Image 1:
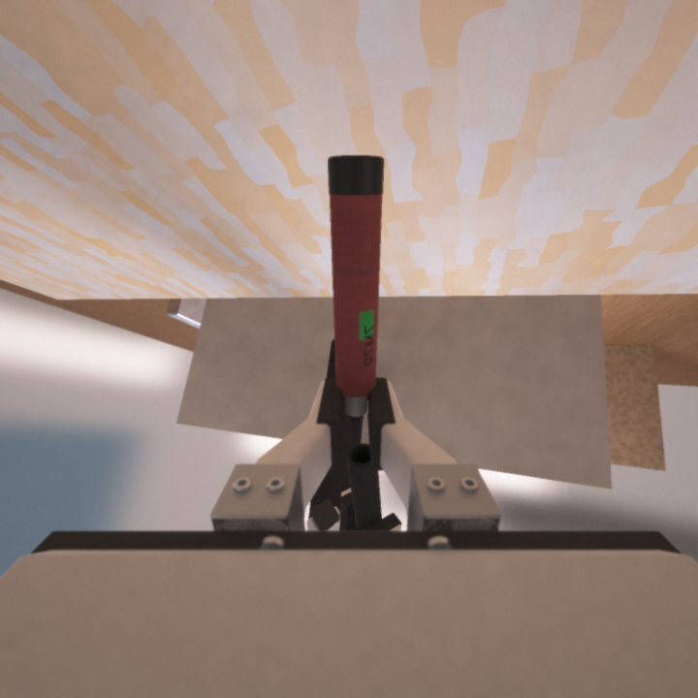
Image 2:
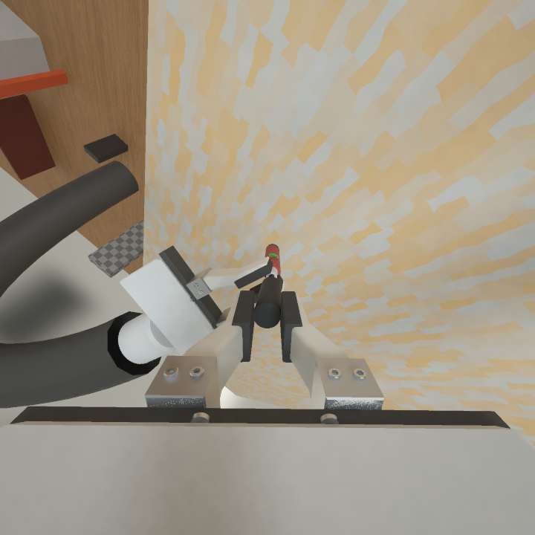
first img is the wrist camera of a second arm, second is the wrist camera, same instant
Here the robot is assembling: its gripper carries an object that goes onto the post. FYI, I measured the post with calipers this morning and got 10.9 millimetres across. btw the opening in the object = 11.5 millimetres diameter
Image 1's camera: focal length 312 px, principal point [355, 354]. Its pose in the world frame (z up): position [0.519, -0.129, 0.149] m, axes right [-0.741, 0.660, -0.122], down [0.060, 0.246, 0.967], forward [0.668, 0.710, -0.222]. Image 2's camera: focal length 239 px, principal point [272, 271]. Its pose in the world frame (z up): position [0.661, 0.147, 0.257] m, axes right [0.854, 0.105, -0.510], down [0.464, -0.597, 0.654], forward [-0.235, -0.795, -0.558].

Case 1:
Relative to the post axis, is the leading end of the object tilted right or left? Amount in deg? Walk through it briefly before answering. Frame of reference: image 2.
Leading end at [271, 286]
50 mm back along its center line: [267, 313]
If it were straight, that would be at [270, 320]
The difference has a component of 3.1 px left
At about 1.77 px/mm, that's 3.1 / 1.77 = 1.8 mm
Its tail end leans asin(1.8 / 50) = 2° that way, so its leading end points right
Answer: right, 2 degrees
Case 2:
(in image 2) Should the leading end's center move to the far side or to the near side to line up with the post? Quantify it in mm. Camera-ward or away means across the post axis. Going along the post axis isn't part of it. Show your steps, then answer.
Image 2: leading end at [271, 286], post at [271, 280]
Image 1: leading end at [361, 454], post at [355, 424]
Let g be the gap along the axis, d the offset away from image 2's camera, and s the offset to the right in image 2
s ≈ 0.0 mm
In image 2 it looks 4.4 mm out along the axis: 0.36 g + 0.93 d = 4.4
In image 1 it looks 14.5 mm out along the axis: 0.76 g + 0.35 d - 0.55 s = 14.5
Solving: g = 20.6 mm, d = -3.2 mm
Answer: far side, 3.2 mm
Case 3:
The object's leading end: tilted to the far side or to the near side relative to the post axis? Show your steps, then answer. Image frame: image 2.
If it were straight, the object would be seen about 23° from end-on
It's seen about 18° from end-on
Its tail end leans 23 - 18 = 5° to the near side, so its leading end points to the far side
Answer: far side
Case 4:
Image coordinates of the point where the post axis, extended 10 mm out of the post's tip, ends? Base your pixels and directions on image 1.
[355, 440]
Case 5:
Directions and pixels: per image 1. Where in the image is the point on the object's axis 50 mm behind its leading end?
[368, 517]
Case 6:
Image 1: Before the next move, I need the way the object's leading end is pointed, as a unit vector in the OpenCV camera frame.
[-0.09, -0.87, -0.48]
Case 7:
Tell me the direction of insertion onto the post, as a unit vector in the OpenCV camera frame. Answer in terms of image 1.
[0.00, -0.88, -0.47]
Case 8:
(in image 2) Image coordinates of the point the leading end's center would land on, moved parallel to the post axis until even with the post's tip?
[271, 276]
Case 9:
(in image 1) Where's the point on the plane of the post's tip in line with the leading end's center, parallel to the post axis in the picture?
[362, 421]
